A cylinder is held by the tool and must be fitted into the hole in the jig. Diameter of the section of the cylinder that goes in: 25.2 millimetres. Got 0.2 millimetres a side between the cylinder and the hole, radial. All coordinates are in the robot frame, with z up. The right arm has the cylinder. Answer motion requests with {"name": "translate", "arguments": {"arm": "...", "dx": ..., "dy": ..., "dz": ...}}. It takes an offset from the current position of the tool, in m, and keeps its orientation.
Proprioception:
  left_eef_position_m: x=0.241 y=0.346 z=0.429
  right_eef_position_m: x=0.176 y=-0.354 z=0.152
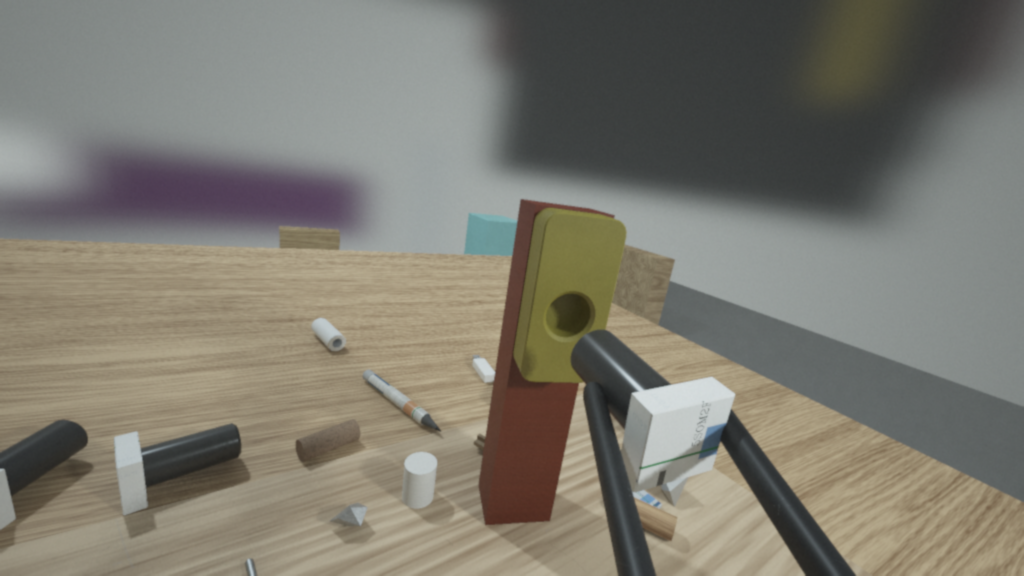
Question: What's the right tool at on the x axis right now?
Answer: 0.176 m
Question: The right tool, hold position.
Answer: {"name": "translate", "arguments": {"arm": "right", "dx": 0.000, "dy": 0.000, "dz": 0.000}}
